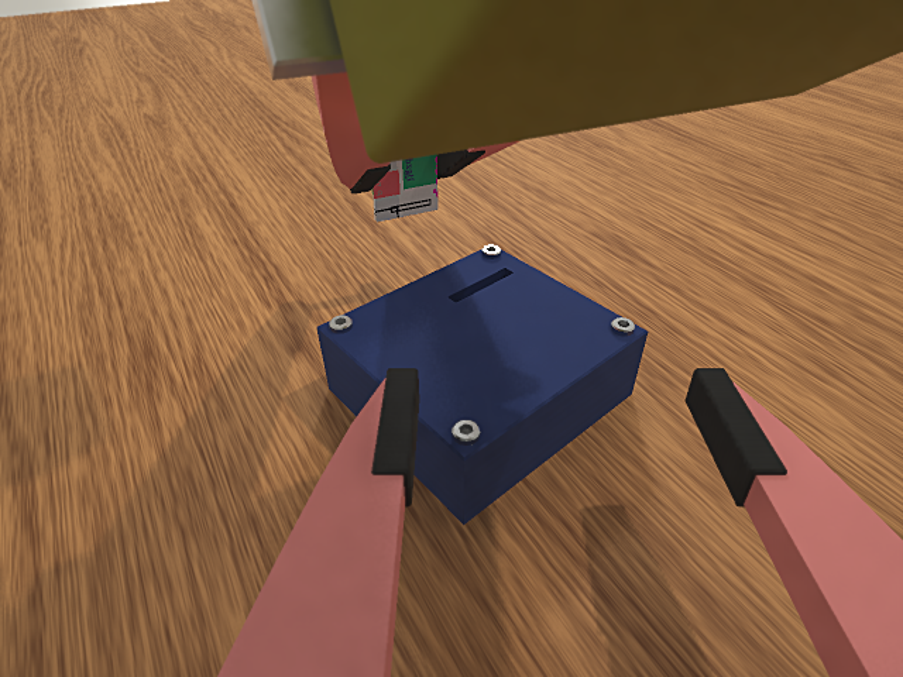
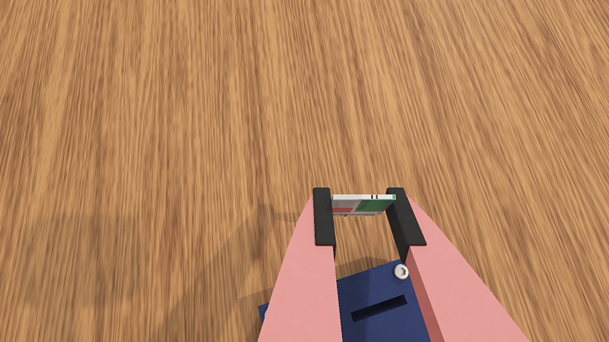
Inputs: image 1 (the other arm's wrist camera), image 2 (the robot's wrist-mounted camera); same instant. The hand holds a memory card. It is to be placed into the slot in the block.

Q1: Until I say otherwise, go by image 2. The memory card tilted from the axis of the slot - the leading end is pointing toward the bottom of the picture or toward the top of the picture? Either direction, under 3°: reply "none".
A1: none
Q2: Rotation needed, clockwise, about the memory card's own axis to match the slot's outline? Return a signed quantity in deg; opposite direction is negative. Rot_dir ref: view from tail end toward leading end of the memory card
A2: -17.3
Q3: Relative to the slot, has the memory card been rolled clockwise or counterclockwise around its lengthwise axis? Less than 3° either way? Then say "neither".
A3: clockwise
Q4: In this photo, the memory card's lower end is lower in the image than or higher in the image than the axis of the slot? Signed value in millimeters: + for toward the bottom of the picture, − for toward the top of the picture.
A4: -42
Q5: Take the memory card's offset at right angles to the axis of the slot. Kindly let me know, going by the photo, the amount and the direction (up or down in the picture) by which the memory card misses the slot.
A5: Up, 42 mm
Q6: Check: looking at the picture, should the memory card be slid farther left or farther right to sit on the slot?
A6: Farther right
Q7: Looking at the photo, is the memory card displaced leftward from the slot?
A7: Yes
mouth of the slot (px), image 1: (481, 284)
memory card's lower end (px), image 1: (406, 215)
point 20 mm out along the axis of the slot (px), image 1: (483, 231)
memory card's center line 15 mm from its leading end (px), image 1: (404, 176)
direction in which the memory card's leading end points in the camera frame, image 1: [0.00, 0.77, 0.64]
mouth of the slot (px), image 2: (379, 308)
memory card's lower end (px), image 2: (352, 214)
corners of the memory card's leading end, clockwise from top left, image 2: (327, 212), (377, 212), (378, 216), (327, 216)
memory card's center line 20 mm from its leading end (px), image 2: (359, 204)
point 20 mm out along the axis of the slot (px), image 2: (389, 311)
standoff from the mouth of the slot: 8 mm
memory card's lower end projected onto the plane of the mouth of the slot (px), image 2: (350, 217)
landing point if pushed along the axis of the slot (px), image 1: (408, 233)
